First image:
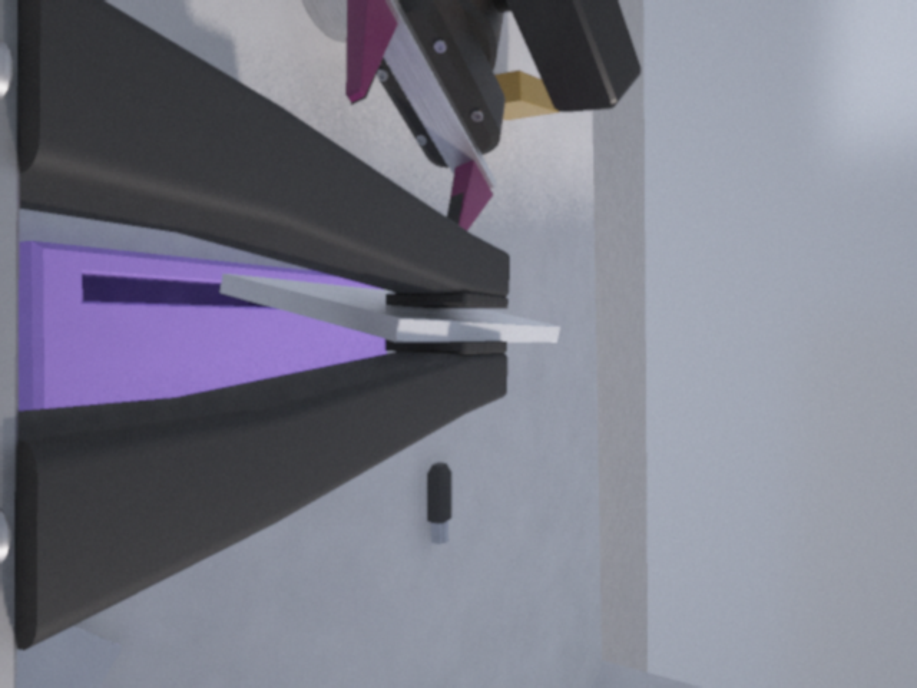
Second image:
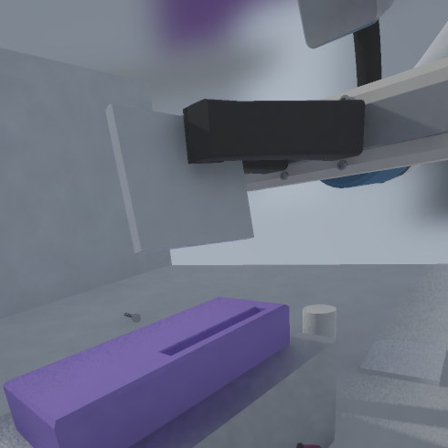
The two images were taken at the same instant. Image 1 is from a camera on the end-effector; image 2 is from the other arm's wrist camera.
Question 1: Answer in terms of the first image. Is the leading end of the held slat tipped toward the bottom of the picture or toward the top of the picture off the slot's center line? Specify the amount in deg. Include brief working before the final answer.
Leading end at (330, 292)
30 mm back along its center line: (424, 315)
If it were straight, that would be at (432, 291)
The difference has a component of 23.8 px toward the bottom of the picture
At about 4.38 px/mm, that's 23.8 / 4.38 = 5.4 mm
Its rear end leans asin(5.4 / 30) = 10° that way, so its leading end points toward the top of the picture
Final answer: up, 10°

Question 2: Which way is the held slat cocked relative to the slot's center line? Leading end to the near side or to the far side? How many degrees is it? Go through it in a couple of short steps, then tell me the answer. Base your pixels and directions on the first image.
If it were straight, the held slat would be seen about 50° from end-on
It's seen about 46° from end-on
Its rear end leans 50 - 46 = 4° to the near side, so its leading end points to the far side
Final answer: far side, 4°

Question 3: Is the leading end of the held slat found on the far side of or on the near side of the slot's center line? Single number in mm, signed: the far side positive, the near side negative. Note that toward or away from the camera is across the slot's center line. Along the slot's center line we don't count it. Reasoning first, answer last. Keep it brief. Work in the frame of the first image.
The first image: leading end at (330, 292), slot at (206, 293)
The second image: leading end at (202, 244), slot at (219, 327)
Let g be the gap along the axis, d the offset away from the first image's camera, and s the offset downward in the first image
s ≈ 0.2 mm
In the first image it looks 29.4 mm out along the axis: 0.64 g + 0.77 d = 29.4
In the second image it looks 34.1 mm out along the axis: 0.94 g - 0.26 d + 0.2 s = 34.1
Solving: g = 38.0 mm, d = 6.6 mm
Final answer: 6.6
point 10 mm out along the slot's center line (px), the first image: (231, 293)
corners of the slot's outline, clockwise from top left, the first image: (83, 272), (293, 287), (293, 308), (83, 301)
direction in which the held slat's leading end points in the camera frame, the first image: [-0.82, -0.22, 0.54]
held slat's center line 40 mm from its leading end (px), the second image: (183, 142)
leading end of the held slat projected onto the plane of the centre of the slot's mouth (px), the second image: (210, 331)
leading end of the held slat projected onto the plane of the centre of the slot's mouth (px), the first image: (225, 293)
